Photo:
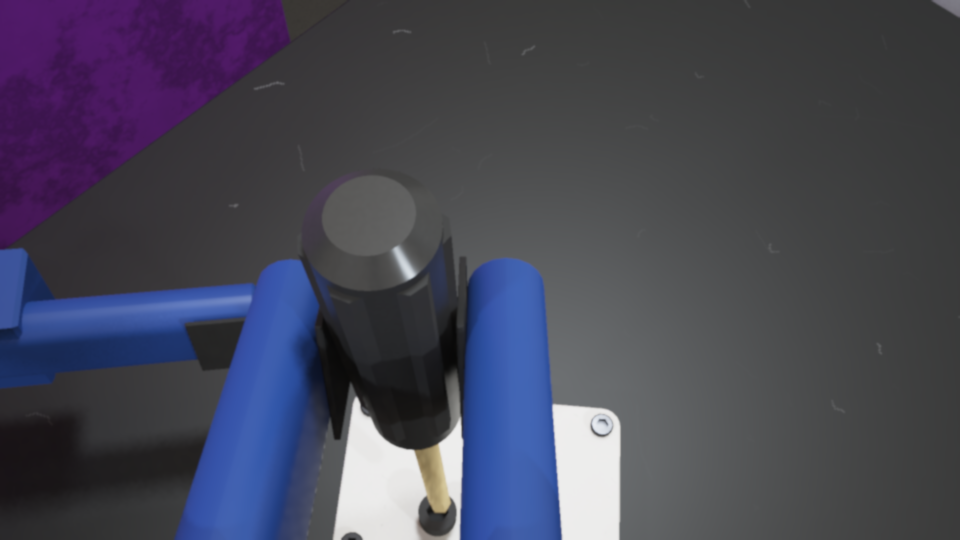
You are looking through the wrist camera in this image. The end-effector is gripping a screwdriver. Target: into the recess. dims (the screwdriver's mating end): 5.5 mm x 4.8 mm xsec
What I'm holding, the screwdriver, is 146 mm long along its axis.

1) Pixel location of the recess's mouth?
(437, 511)
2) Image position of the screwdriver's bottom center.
(440, 503)
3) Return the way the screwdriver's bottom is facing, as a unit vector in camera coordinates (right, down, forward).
[0.02, 0.46, 0.89]
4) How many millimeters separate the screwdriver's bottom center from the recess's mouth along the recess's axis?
Can't tell exactly when looking along the axis: probably 0 to 13 mm. A look from the side would settle it.
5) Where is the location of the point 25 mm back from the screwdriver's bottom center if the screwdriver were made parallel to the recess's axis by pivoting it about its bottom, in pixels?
(439, 479)
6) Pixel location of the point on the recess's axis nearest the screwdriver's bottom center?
(437, 504)
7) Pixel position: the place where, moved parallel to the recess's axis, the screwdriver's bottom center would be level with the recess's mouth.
(440, 509)
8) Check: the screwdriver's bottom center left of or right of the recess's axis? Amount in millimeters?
Right, 0.8 mm
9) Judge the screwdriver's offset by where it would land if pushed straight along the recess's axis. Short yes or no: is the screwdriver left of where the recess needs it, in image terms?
No
